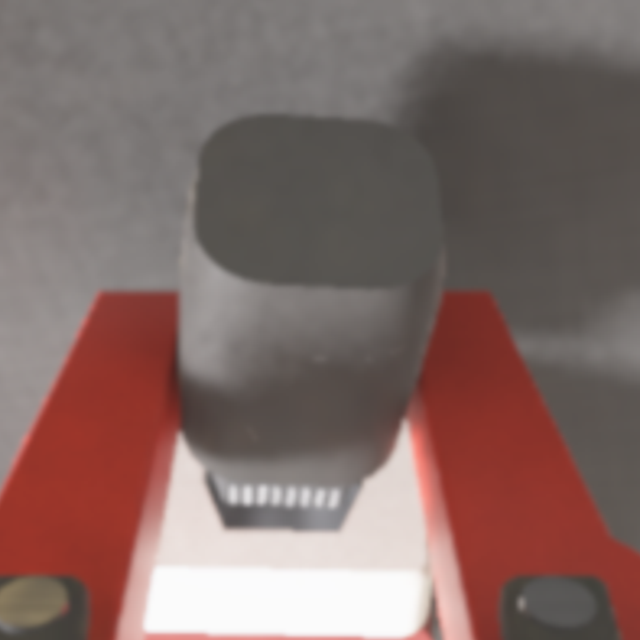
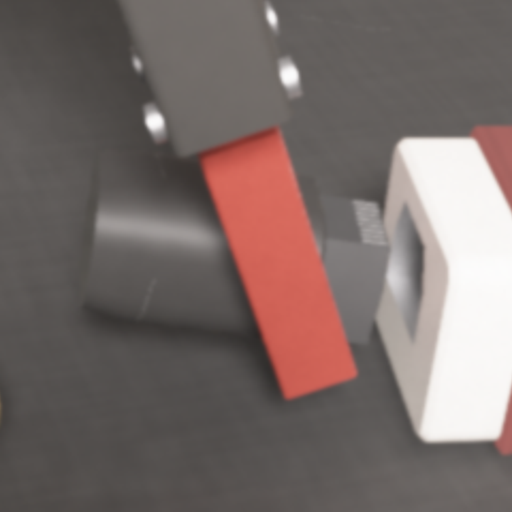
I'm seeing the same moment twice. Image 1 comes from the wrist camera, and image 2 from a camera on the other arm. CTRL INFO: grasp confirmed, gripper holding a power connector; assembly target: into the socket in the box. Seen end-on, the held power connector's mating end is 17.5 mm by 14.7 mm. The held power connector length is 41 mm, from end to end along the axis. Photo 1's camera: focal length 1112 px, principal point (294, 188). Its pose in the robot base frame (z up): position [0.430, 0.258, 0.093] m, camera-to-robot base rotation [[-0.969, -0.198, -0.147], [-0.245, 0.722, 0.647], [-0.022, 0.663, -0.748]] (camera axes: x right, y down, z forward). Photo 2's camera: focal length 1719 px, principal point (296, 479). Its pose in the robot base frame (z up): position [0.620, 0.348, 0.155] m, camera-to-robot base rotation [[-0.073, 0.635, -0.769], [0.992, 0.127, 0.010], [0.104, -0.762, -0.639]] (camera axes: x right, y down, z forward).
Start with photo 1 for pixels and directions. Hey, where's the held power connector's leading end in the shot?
(283, 443)
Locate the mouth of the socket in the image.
(283, 471)
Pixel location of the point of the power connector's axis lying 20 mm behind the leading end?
(297, 341)
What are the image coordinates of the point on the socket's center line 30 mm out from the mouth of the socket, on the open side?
(282, 288)
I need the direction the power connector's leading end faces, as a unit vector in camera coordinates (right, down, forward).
[-0.08, 0.66, 0.74]
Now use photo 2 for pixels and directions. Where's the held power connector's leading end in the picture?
(372, 268)
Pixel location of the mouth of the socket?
(407, 267)
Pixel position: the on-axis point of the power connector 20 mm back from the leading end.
(237, 250)
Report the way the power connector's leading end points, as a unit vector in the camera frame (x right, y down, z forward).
[0.97, 0.11, 0.21]
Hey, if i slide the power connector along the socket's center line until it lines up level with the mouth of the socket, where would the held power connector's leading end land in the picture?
(407, 268)
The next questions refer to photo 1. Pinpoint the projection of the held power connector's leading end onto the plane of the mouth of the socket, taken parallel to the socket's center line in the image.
(283, 470)
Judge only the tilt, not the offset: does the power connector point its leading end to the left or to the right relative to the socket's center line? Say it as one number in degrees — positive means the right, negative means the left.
-4
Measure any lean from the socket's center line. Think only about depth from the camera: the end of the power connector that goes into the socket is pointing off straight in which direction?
Away from the camera
